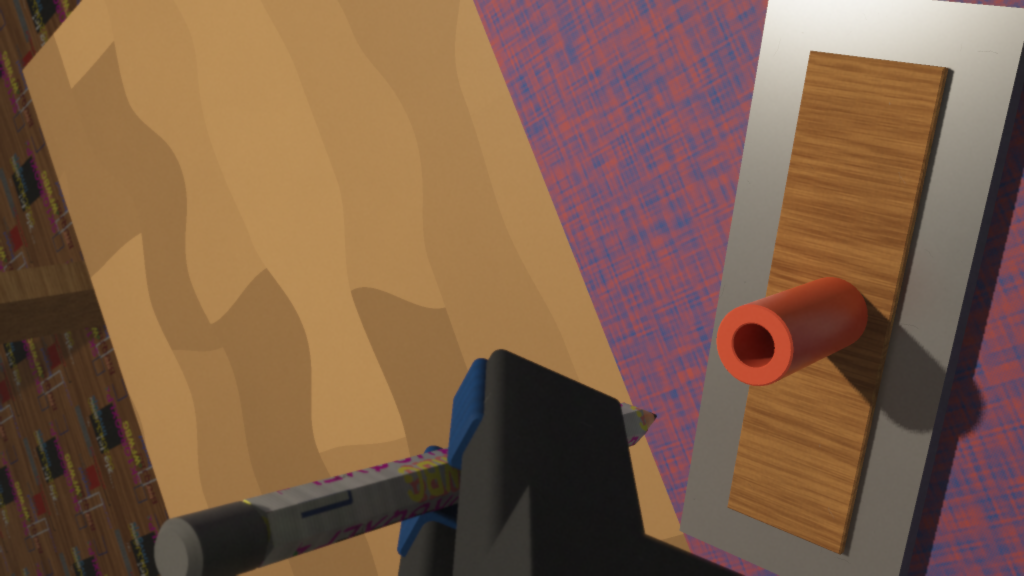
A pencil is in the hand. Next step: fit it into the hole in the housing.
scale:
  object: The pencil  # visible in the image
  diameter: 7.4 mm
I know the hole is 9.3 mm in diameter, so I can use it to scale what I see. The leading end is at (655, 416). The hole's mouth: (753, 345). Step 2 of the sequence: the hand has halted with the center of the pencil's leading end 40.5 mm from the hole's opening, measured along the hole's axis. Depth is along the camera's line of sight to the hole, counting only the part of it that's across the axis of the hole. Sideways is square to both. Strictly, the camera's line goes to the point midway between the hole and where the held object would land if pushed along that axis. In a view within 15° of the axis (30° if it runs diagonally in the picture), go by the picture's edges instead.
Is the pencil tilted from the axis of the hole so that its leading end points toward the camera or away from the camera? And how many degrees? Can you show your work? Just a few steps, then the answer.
Leading end at (655, 416)
50 mm back along its center line: (483, 466)
If it were straight, that would be at (470, 501)
The difference has a component of 24.0 px toward the camera
At about 5.1 px/mm, that's 24.0 / 5.1 = 4.7 mm
Its rear end leans asin(4.7 / 50) = 5° that way, so its leading end points away from the camera
=> 5 degrees away
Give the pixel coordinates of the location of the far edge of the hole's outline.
(735, 353)
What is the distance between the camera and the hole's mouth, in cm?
22.1 cm
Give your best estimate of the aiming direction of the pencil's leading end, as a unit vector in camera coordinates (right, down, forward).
[0.59, -0.04, 0.81]
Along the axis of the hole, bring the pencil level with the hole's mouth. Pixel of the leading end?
(756, 369)
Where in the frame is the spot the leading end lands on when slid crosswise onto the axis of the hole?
(651, 388)
